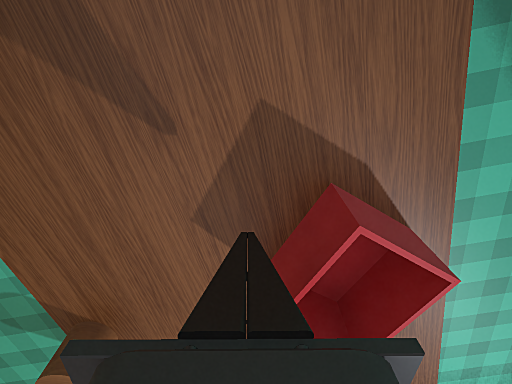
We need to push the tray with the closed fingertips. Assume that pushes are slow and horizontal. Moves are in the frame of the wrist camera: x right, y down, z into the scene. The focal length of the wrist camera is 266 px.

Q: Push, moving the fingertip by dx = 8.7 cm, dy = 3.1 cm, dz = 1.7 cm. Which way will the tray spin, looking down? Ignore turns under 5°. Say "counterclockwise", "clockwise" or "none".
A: clockwise

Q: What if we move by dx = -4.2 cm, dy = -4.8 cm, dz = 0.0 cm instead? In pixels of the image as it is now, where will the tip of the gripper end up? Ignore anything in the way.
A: [175, 154]

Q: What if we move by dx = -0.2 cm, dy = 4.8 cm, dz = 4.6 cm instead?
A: [246, 289]

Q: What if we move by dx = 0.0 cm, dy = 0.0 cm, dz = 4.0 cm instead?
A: [249, 227]
